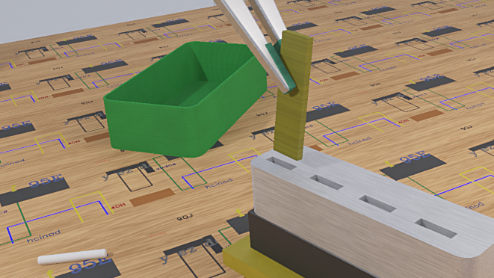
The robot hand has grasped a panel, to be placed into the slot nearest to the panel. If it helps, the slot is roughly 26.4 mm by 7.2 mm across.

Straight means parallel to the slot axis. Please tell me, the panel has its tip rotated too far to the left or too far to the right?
Too far to the left.

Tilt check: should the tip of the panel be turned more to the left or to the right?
right

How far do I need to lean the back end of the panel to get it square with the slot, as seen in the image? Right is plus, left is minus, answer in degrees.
-7°

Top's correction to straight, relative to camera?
3° toward the camera.

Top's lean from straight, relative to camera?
3° away from the camera.

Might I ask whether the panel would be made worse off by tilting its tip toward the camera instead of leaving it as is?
Yes

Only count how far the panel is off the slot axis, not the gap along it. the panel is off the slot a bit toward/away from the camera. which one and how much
toward, 4.2 mm

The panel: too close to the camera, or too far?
Too close

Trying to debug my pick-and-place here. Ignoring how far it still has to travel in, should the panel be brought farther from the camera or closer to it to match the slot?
Farther

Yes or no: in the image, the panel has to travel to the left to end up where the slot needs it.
Yes

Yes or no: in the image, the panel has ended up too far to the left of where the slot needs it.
No
